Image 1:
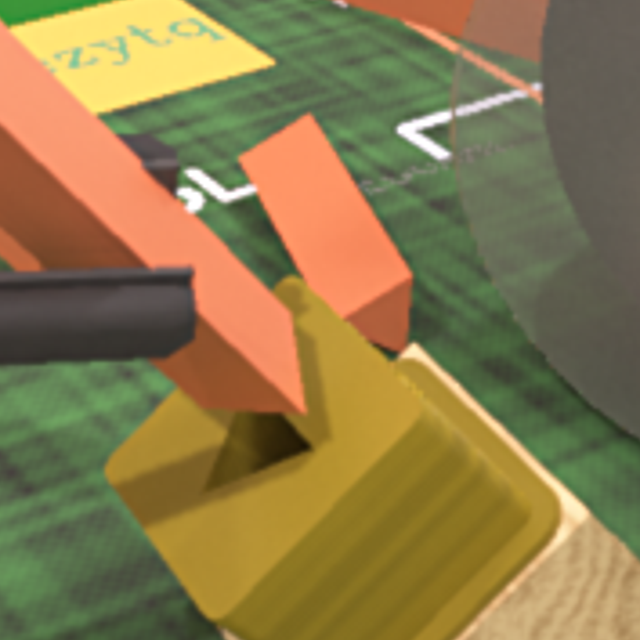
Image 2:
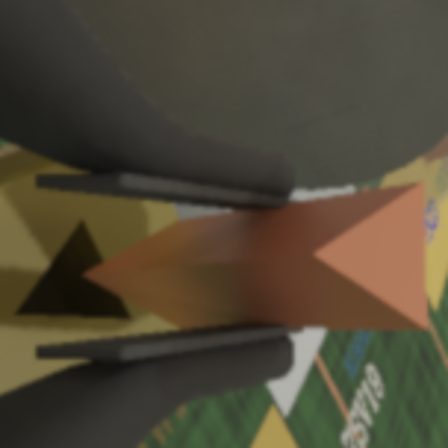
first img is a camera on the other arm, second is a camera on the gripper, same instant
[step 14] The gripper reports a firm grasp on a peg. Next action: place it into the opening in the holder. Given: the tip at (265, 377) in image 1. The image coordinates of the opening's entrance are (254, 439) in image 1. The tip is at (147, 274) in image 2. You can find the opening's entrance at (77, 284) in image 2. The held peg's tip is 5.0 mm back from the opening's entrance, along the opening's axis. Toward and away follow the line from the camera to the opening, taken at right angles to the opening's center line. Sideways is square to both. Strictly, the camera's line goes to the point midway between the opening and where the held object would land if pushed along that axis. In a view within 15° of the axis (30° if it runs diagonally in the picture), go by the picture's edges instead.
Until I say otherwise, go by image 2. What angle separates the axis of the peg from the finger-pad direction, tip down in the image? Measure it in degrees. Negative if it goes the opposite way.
+2
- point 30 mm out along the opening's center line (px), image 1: (12, 241)
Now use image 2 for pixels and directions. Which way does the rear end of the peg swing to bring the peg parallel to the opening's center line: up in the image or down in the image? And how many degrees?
1° down
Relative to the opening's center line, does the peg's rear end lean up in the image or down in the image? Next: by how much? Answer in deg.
1° up
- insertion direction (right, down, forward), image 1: [0.58, 0.52, 0.62]
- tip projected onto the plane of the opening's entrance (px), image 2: (126, 275)
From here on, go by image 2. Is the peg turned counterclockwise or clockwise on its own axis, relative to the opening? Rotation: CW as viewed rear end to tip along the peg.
clockwise
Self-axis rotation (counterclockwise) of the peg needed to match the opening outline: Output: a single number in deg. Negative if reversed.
+26
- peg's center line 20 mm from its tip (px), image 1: (113, 233)
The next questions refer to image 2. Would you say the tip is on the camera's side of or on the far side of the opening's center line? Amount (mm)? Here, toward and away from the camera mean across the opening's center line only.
4 mm to the far side
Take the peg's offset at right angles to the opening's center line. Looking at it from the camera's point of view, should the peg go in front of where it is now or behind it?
front
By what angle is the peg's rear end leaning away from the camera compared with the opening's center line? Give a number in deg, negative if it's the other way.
+2
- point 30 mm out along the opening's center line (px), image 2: (225, 281)
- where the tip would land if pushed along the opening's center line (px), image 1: (300, 408)
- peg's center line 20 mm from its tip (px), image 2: (257, 265)
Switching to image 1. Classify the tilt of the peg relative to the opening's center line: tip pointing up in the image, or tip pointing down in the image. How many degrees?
2° down
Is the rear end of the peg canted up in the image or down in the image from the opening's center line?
up
